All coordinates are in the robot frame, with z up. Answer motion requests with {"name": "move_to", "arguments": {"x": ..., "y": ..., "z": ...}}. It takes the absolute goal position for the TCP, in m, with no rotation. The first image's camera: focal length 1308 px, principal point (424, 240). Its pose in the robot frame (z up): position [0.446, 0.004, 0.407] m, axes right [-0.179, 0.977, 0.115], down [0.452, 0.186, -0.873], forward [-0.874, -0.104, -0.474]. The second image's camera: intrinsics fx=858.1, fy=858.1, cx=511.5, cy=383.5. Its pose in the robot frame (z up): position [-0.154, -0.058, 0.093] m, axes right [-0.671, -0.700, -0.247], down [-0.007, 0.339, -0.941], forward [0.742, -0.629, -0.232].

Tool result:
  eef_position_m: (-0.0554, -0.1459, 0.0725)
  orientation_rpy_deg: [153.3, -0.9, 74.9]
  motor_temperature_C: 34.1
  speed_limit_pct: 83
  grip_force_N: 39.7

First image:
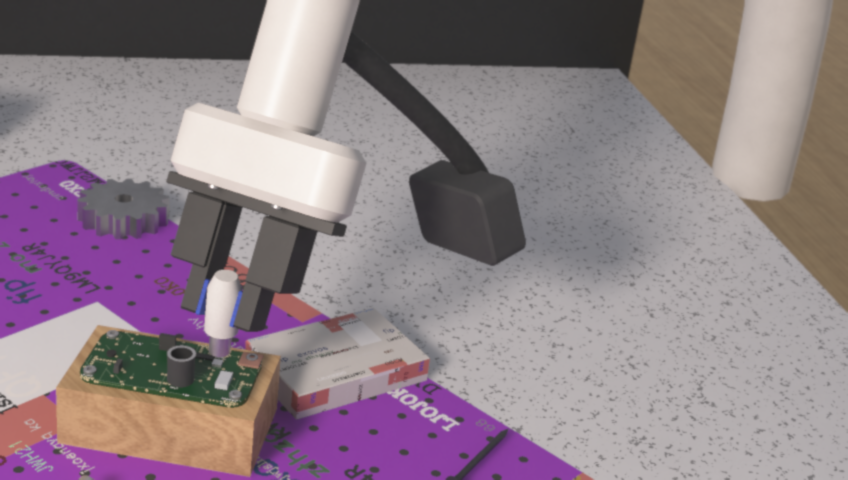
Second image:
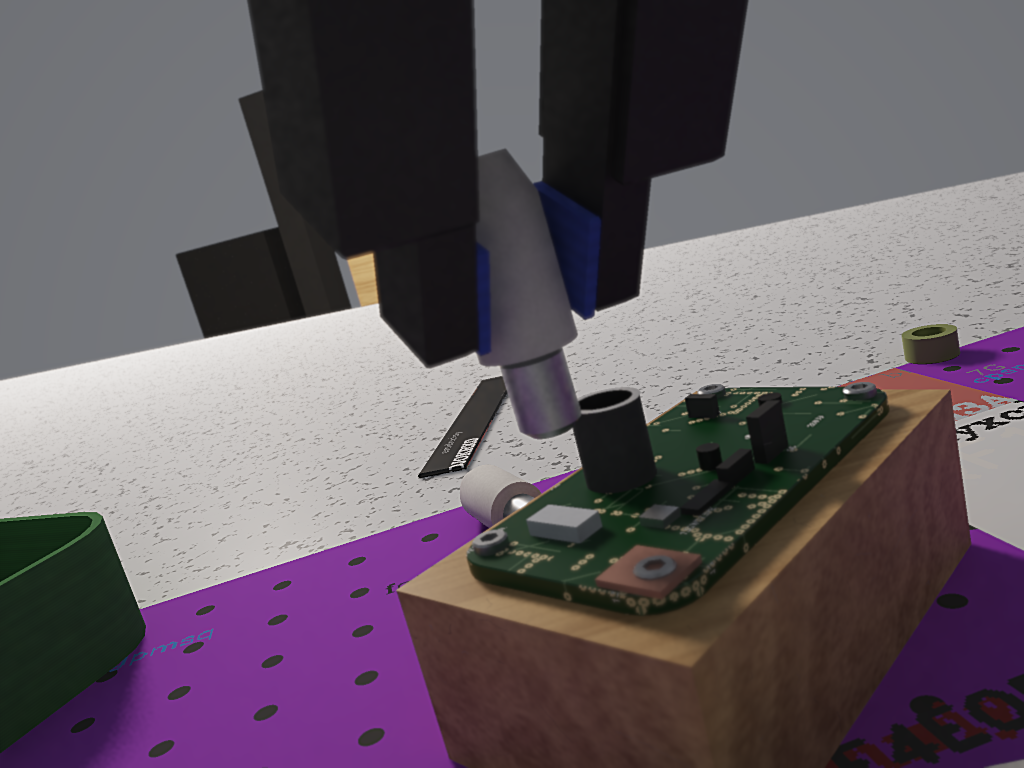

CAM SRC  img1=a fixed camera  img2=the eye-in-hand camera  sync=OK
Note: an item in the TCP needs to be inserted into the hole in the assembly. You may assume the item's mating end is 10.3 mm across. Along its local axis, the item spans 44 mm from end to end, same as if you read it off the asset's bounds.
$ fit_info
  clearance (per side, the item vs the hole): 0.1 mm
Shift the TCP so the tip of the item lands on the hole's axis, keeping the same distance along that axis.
{"name": "move_to", "arguments": {"x": -0.0512, "y": -0.1631, "z": 0.0725}}
